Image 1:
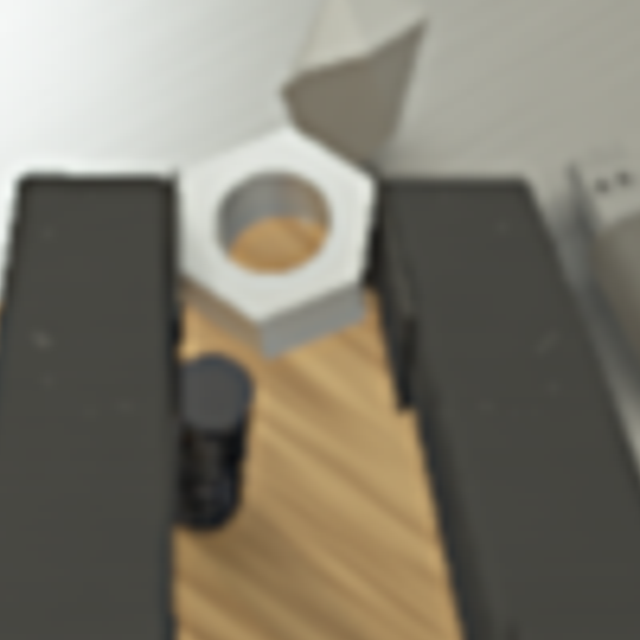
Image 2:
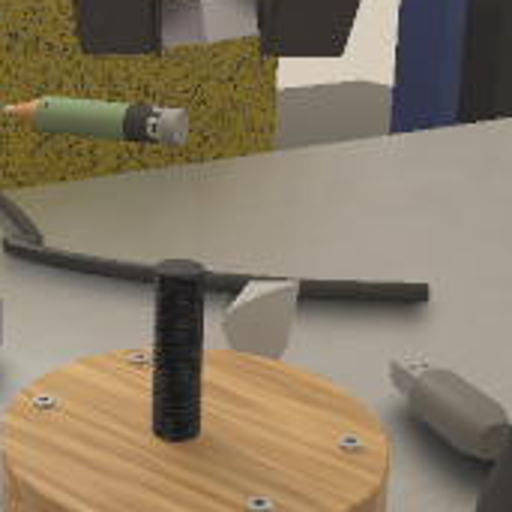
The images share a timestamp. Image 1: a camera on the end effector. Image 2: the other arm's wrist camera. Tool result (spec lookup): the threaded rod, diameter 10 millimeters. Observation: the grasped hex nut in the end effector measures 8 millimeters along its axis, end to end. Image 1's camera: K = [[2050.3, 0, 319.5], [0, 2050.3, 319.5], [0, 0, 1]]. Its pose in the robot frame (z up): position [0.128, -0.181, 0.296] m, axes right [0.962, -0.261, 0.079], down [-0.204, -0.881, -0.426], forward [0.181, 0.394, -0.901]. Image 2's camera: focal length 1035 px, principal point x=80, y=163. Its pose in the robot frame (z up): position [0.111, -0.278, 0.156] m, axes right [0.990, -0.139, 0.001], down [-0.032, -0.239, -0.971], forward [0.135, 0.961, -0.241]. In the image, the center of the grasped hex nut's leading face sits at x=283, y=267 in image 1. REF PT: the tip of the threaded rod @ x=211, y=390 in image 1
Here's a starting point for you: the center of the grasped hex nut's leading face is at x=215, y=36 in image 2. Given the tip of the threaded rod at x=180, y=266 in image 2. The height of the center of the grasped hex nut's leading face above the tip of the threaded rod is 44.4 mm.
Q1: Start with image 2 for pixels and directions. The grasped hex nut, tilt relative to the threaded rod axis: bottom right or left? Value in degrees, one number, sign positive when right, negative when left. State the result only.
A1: 10
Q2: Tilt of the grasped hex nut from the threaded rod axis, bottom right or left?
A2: Right
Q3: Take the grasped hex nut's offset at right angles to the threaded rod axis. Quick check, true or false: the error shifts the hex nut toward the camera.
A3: True
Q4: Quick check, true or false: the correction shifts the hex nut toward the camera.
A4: False
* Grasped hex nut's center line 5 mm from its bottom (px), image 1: x=277, y=241
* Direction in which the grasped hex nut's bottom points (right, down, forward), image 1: [0.09, 0.43, 0.90]
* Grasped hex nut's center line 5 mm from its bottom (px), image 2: x=211, y=7
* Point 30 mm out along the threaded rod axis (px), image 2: x=184, y=110
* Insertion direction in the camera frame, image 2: [0.00, 0.97, 0.24]
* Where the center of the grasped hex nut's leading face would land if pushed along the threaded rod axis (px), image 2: x=207, y=280
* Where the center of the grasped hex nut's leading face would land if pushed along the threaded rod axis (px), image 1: x=257, y=451
